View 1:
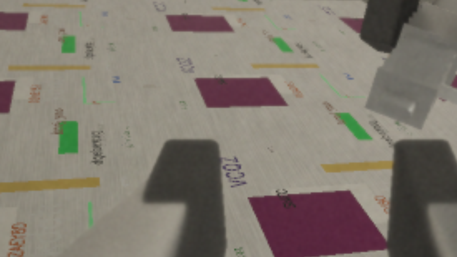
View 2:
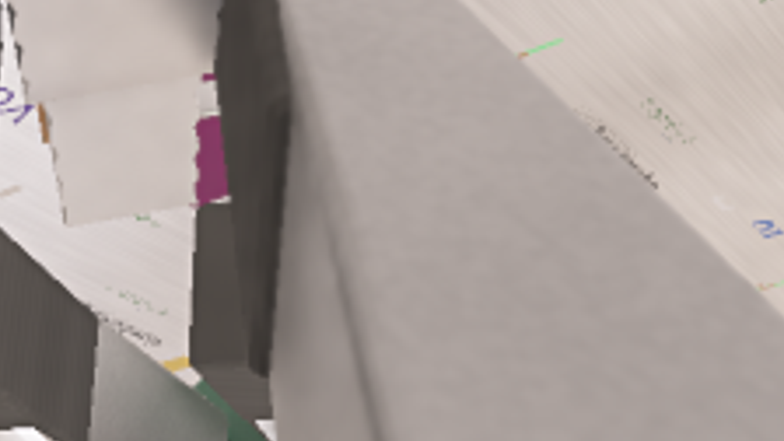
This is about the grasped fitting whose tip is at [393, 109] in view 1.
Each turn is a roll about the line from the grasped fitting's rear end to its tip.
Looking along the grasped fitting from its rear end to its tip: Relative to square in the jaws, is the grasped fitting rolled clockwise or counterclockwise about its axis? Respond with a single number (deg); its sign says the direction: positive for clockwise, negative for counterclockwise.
-10
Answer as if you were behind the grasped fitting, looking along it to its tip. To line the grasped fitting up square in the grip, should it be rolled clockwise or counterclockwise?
clockwise
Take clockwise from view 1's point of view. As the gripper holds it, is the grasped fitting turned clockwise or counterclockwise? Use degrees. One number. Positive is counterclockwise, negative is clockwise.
-10
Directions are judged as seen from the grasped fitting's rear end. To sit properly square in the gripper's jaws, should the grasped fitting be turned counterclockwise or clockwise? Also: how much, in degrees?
clockwise, 10°
